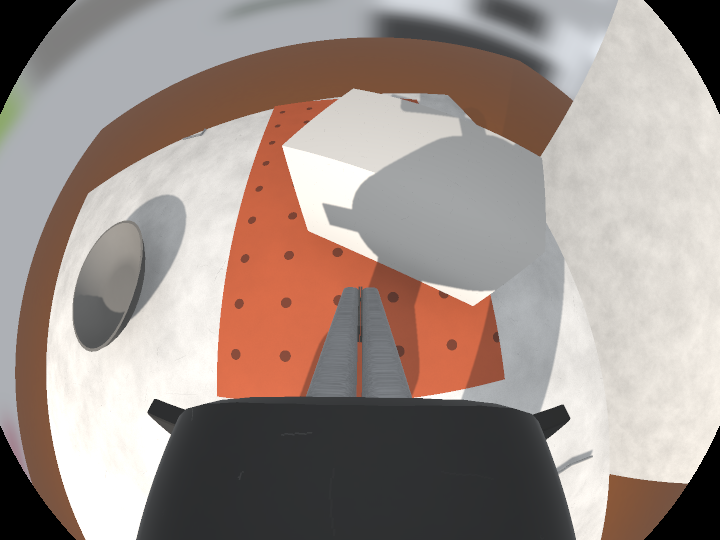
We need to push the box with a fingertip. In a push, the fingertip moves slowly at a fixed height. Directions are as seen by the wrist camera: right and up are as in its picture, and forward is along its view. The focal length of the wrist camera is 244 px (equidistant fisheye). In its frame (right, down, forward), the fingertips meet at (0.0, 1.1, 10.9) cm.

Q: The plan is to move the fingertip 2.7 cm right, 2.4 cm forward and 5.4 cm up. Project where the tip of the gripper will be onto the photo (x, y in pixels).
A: (407, 194)

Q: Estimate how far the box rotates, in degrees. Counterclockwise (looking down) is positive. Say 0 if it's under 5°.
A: 0
